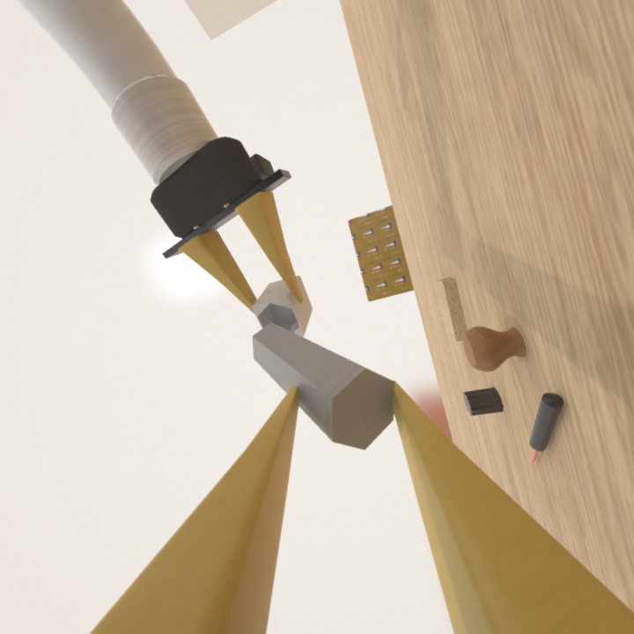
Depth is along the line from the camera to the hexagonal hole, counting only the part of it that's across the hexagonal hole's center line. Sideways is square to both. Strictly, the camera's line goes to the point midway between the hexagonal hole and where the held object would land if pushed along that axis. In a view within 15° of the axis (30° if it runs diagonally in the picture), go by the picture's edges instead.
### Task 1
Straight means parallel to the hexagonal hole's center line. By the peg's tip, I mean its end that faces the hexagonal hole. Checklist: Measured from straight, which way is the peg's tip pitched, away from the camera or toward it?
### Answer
The tip is pitched 37° away from the camera.
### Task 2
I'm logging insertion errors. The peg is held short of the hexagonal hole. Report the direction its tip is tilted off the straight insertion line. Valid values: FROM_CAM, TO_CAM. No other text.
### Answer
FROM_CAM
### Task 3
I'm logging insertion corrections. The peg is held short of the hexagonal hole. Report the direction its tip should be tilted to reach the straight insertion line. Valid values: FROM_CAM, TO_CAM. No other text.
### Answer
TO_CAM
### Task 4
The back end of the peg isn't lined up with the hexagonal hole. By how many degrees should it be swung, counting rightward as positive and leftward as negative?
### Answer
-22°
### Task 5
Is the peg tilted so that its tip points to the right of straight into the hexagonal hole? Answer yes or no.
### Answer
no
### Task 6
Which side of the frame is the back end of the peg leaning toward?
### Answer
Right
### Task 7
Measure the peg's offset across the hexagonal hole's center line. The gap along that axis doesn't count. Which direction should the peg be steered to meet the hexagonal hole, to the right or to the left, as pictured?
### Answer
It should be steered to the left.
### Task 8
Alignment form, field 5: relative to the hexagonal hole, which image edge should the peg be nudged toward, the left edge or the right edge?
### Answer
Left edge
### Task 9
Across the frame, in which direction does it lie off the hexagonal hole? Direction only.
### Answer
right
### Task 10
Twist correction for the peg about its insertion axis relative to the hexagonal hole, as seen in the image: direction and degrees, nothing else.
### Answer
counterclockwise 21°
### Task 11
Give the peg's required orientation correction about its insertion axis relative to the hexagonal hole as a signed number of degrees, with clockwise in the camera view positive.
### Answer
-21°
